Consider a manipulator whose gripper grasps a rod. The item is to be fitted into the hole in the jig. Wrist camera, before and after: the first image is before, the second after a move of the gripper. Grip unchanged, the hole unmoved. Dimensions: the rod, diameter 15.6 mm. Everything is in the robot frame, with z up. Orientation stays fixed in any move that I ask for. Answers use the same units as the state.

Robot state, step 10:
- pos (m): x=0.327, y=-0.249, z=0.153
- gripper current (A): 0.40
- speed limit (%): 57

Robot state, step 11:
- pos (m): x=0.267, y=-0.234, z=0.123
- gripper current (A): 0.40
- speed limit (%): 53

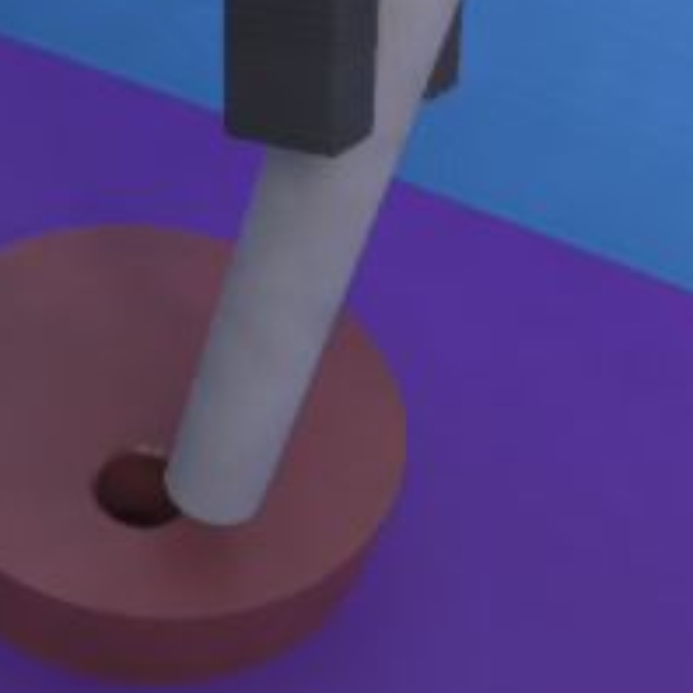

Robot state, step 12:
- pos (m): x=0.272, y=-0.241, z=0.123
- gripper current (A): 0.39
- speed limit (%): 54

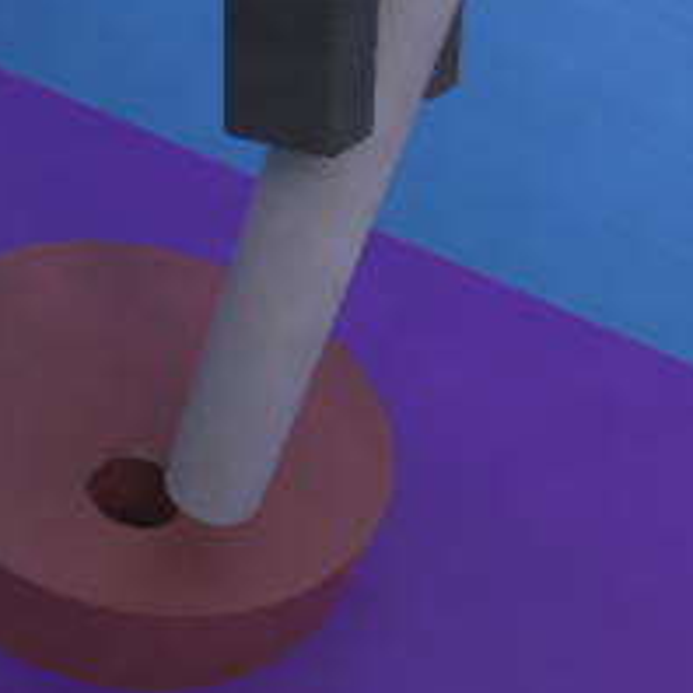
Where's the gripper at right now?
x=0.272, y=-0.241, z=0.123

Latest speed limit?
54%

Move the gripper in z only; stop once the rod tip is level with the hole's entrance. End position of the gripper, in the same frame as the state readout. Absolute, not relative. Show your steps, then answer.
Now at x=0.272, y=-0.241, z=0.123
Move by x=0.000, y=0.000, z=-0.010
x: 0.272 + 0.000 = 0.272
y: -0.241 + 0.000 = -0.241
z: 0.123 - 0.010 = 0.113
=> x=0.272, y=-0.241, z=0.113

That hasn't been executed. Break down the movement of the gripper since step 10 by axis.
x=-0.055, y=0.008, z=-0.030
